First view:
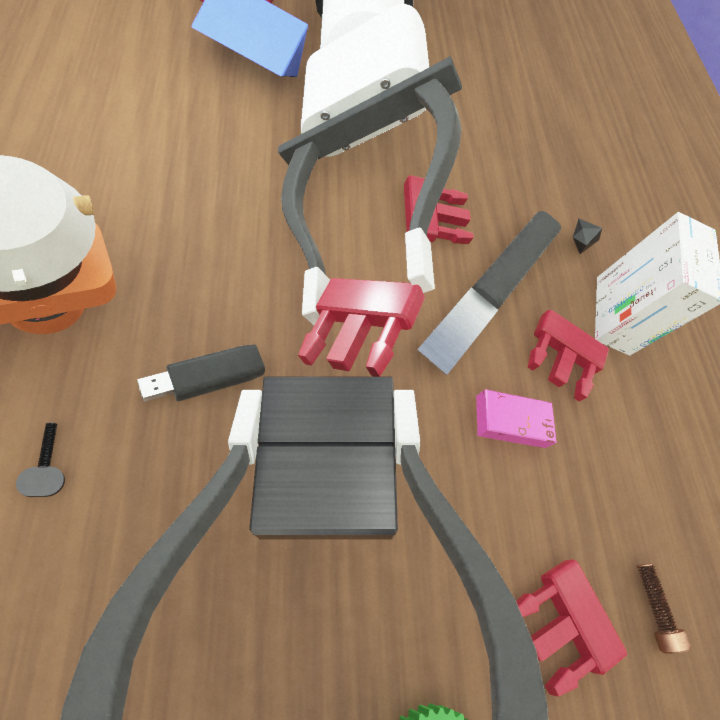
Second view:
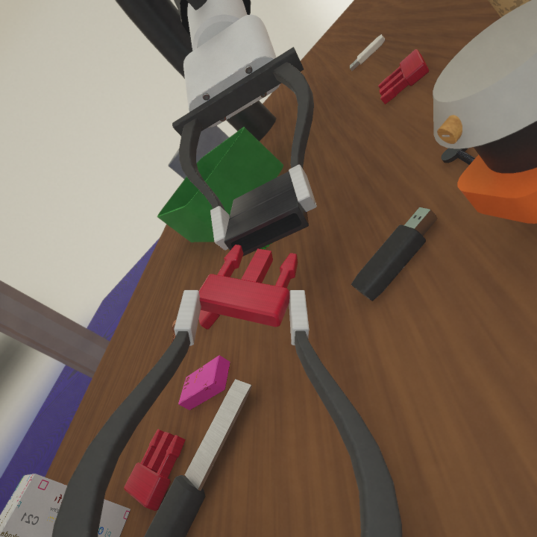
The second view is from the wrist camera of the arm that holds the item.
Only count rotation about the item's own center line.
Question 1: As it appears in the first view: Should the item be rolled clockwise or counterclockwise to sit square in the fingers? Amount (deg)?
counterclockwise, 9 deg

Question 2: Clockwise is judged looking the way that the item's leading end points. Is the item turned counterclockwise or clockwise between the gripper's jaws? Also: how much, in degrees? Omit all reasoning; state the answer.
counterclockwise, 9 deg

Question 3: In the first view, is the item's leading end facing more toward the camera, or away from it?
toward
